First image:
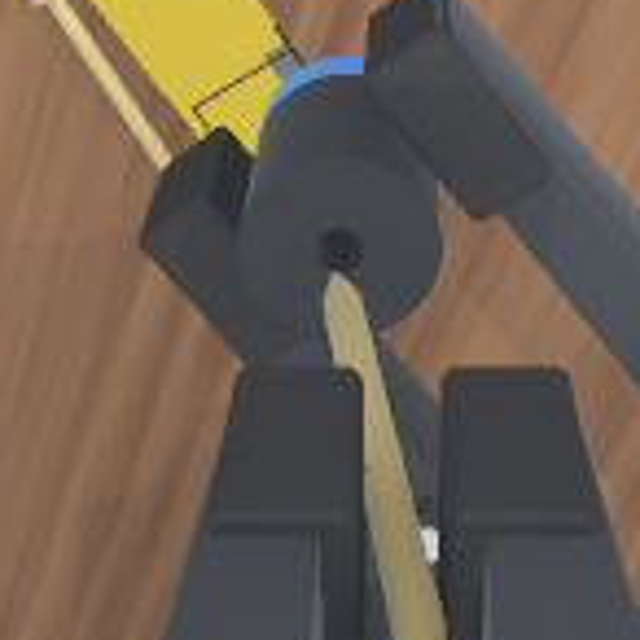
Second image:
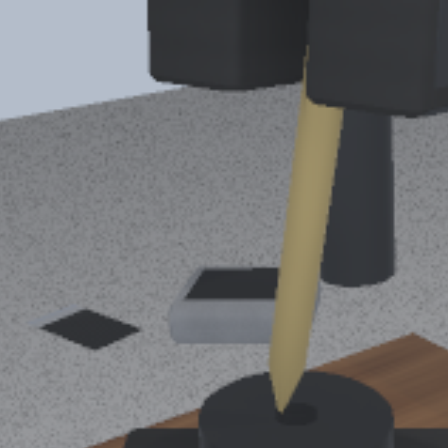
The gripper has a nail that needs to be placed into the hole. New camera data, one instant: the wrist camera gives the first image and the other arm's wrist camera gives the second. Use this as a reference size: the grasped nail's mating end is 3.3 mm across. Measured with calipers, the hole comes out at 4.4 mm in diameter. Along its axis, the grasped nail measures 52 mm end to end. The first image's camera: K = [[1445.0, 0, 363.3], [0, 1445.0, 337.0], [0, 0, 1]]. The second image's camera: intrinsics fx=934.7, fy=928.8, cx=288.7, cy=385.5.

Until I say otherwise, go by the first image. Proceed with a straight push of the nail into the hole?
Not yet. Swing the nail's tail end 9° to the left, pivoting on its tip. Move the nail 1.8 mm nearer to the camera. Then slide it straight in.
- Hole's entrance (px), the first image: x=340, y=250
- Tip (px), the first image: x=335, y=273
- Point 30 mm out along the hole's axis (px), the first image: x=325, y=453
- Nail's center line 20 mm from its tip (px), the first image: x=365, y=400
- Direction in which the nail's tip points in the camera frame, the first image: [-0.13, -0.53, 0.84]
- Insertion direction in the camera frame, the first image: [0.02, -0.53, 0.85]
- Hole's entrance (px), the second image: x=295, y=413
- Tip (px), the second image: x=280, y=410
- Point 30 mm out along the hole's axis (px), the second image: x=295, y=81
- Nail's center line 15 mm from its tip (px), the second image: x=300, y=263
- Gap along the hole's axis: 1.0 mm
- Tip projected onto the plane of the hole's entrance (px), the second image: x=280, y=420
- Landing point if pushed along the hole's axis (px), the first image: x=335, y=268

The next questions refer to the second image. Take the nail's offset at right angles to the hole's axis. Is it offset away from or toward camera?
Toward

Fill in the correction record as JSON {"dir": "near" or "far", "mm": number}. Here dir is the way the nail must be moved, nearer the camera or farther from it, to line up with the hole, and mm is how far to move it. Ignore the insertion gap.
{"dir": "far", "mm": 1.1}
